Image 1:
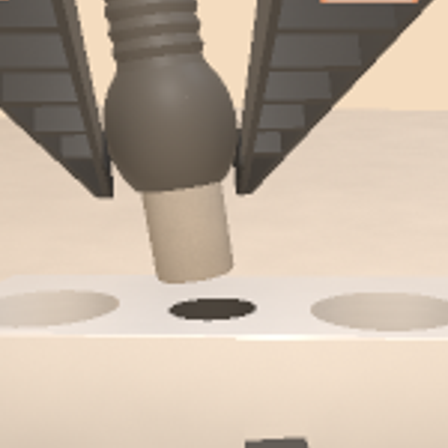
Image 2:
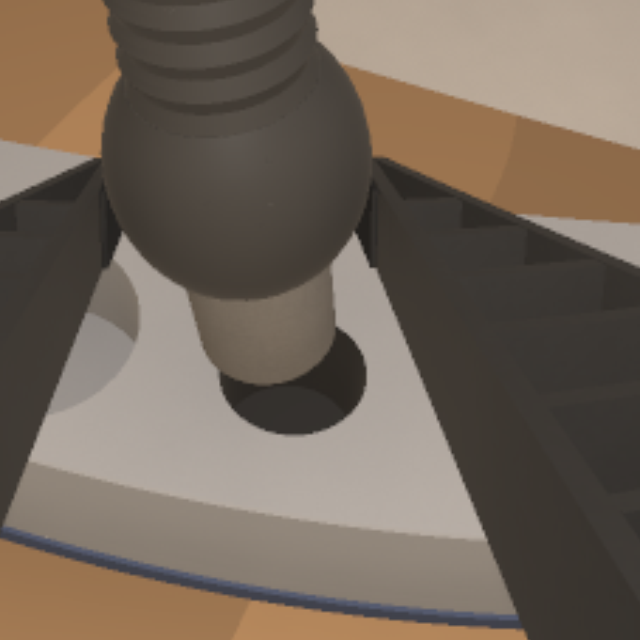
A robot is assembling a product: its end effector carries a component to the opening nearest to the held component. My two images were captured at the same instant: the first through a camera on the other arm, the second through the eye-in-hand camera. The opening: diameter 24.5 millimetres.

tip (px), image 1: x=195, y=273
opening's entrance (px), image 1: x=212, y=308
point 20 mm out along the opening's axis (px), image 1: x=210, y=236
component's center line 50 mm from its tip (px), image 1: x=163, y=84
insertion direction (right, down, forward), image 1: [0.01, 0.96, 0.29]
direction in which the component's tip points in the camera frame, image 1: [0.13, 0.94, 0.31]
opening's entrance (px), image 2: x=293, y=372
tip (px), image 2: x=268, y=330
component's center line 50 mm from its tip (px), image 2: x=225, y=93
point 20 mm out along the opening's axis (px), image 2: x=298, y=301
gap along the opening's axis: 10 mm
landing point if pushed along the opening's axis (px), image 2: x=267, y=363
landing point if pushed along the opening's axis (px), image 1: x=197, y=307

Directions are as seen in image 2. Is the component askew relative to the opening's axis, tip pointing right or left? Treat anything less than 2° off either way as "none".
right

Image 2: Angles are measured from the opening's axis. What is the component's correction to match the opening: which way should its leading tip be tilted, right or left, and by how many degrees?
Left, 7 degrees

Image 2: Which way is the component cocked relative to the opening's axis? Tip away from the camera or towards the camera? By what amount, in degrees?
away, 1°

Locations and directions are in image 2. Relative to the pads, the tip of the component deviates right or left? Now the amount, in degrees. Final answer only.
right, 7°
